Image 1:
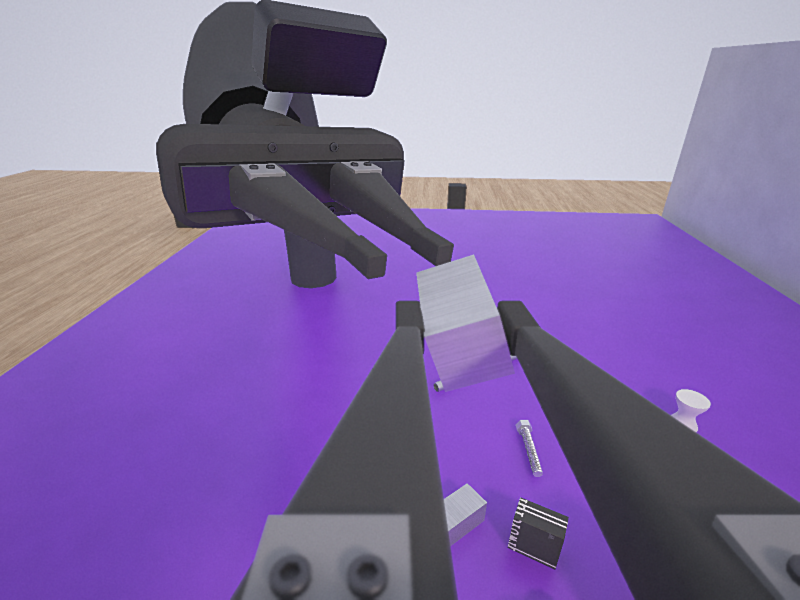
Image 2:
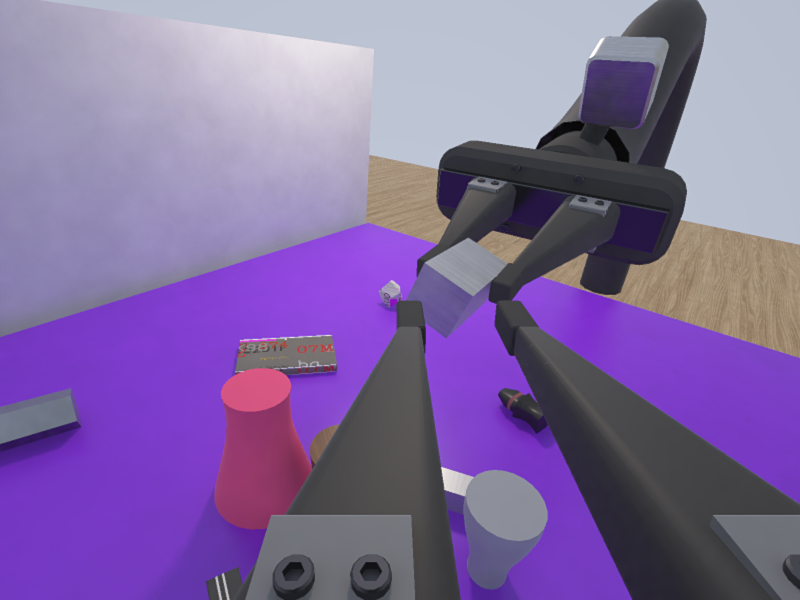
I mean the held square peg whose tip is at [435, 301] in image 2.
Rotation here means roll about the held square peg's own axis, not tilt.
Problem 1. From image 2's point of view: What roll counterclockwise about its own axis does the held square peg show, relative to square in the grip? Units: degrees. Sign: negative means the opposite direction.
-19

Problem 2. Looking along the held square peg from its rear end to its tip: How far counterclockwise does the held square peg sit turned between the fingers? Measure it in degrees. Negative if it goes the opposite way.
19

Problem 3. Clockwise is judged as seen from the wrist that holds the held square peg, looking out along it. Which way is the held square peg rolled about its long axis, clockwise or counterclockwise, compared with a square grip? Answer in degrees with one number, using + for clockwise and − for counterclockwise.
-19

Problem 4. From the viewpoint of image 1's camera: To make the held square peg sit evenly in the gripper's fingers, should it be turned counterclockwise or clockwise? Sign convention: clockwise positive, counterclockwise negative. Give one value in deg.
19
